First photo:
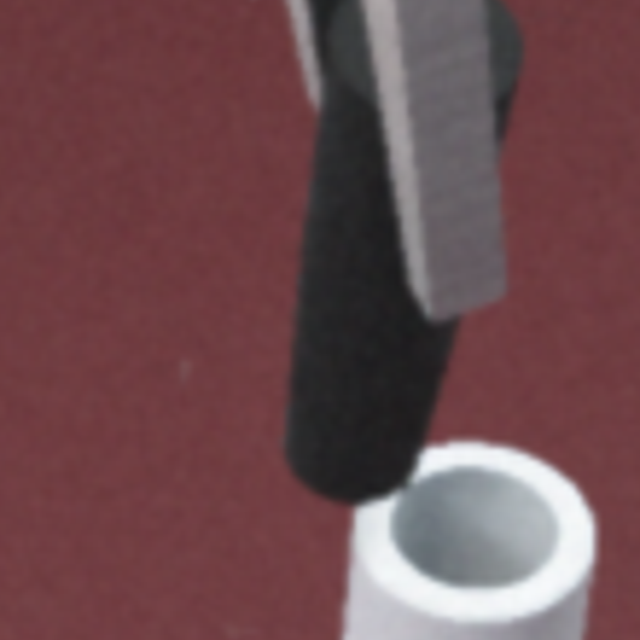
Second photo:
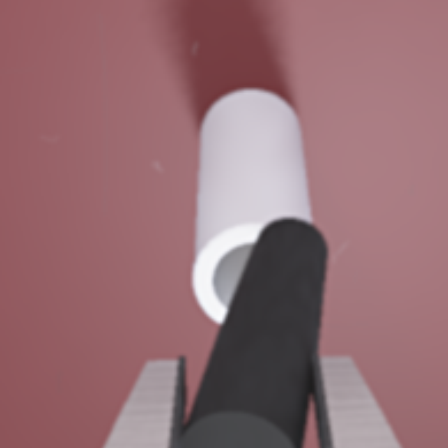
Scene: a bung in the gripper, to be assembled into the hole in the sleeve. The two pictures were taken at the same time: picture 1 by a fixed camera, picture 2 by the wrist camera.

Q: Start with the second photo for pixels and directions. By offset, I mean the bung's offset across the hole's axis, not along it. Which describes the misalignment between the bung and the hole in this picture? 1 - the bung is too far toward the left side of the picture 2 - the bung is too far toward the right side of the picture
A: 2
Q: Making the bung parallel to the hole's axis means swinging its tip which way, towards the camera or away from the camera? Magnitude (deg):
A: 1° towards
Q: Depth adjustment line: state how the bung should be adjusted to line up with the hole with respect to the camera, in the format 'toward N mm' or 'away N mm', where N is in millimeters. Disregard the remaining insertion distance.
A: away 7.7 mm
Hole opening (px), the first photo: [474, 528]
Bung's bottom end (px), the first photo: [352, 448]
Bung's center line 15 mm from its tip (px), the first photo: [375, 323]
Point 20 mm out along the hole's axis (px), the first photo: [495, 329]
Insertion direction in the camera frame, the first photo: [-0.01, 0.68, 0.73]
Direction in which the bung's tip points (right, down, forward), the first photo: [-0.05, 0.56, 0.83]
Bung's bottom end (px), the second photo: [291, 250]
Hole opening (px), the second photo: [255, 280]
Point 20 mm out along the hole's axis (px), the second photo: [258, 361]
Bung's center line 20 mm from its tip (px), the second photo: [271, 330]
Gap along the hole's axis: 6.1 mm
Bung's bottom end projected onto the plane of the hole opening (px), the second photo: [289, 228]
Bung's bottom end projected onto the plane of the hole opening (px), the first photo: [347, 507]
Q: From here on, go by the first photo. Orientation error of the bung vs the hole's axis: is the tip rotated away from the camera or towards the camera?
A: Away
